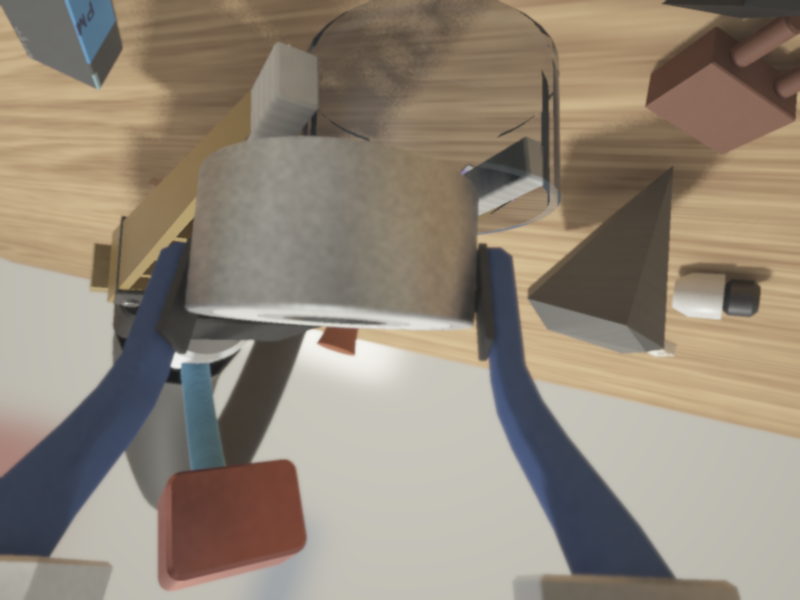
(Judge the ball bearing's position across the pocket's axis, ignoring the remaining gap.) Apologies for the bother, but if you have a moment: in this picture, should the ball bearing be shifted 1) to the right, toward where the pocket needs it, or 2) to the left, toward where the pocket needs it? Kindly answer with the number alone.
1
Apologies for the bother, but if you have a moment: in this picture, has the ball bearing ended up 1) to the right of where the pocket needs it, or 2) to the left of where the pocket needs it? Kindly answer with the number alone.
2
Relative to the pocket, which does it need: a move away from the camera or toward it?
away
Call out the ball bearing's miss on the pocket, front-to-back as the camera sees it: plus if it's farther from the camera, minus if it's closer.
-10.3 mm
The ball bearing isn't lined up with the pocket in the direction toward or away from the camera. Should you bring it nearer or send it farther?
Farther
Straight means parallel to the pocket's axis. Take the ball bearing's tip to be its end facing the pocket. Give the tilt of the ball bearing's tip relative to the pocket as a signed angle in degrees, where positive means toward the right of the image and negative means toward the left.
+2°
